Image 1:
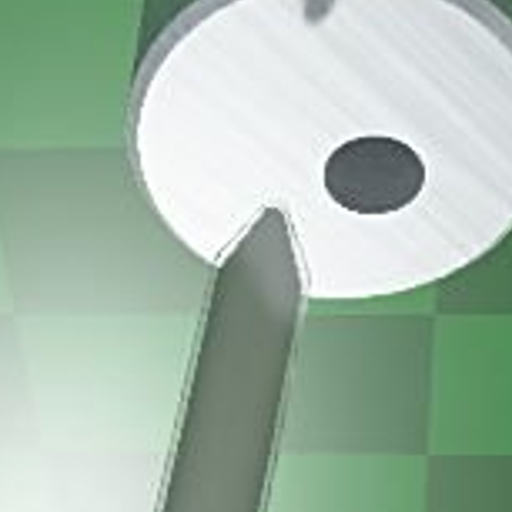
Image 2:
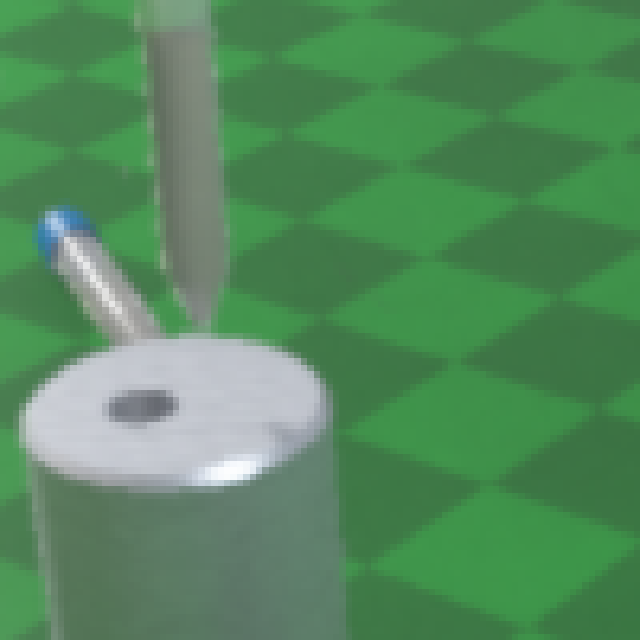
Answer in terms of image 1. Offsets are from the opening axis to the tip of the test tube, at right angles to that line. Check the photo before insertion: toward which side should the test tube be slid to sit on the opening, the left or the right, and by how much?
The right, 8.4 mm
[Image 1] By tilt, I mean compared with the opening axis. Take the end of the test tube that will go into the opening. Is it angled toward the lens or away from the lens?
Toward the lens
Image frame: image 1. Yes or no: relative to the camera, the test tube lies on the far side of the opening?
No
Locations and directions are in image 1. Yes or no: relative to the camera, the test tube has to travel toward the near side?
No
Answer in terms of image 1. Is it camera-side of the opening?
Yes.
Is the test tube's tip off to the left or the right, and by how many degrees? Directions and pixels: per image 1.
The right, 6°
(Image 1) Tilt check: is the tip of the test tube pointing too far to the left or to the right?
right
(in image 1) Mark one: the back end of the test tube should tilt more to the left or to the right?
right
